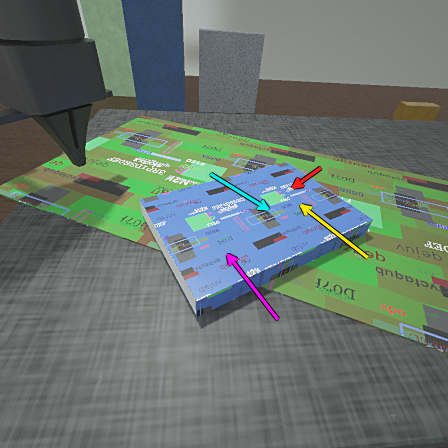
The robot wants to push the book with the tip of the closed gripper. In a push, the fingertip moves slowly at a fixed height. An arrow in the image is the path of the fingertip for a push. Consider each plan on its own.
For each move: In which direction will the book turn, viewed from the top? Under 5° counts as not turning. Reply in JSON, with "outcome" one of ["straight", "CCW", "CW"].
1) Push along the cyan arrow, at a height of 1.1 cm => {"outcome": "CW"}
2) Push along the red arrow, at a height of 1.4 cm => {"outcome": "straight"}
